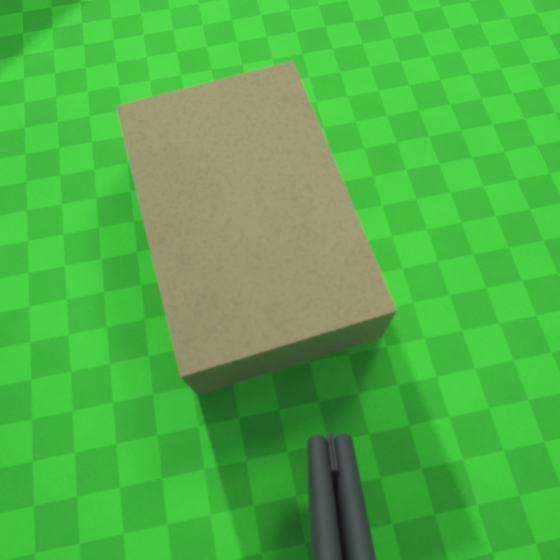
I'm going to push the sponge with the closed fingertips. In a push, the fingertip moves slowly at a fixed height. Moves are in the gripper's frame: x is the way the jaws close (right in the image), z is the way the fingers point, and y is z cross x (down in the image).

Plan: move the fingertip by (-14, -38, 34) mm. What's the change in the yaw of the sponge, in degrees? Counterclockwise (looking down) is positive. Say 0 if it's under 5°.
0

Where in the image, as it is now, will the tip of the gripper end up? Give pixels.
(276, 295)
